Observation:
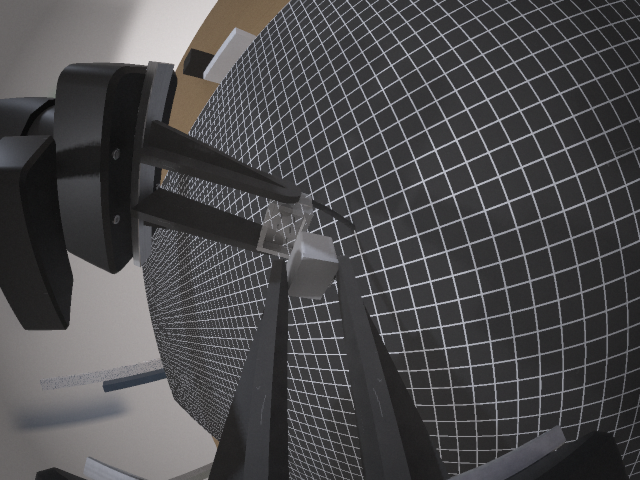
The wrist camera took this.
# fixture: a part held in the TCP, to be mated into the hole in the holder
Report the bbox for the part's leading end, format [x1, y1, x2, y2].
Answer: [285, 230, 333, 271]
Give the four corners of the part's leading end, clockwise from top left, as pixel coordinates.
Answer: (300, 230), (333, 237), (315, 271), (285, 265)
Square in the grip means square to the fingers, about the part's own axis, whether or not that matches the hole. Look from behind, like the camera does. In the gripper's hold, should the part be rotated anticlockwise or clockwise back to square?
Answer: It should be rotated anticlockwise by 22 degrees.
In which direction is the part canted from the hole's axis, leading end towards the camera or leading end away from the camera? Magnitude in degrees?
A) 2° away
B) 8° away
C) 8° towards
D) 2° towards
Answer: C
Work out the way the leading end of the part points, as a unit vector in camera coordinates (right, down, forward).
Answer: [-0.13, -0.64, 0.75]
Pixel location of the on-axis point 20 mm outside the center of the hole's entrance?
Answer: (280, 260)
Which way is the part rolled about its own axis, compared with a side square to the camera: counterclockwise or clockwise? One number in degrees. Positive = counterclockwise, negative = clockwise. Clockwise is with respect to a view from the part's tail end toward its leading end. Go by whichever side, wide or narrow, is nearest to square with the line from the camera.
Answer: -25
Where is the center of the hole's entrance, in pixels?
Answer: (283, 233)
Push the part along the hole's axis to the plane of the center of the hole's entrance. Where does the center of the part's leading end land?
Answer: (307, 240)
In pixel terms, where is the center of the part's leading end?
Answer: (308, 252)
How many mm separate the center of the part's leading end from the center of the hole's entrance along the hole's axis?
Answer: 9.2 mm
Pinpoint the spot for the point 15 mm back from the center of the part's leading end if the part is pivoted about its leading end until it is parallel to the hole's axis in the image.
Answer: (309, 274)
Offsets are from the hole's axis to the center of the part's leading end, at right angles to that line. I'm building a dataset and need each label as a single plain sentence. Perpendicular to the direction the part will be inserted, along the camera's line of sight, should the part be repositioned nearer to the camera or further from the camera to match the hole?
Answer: It should be repositioned nearer to the camera.
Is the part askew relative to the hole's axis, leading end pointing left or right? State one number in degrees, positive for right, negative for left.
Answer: -4
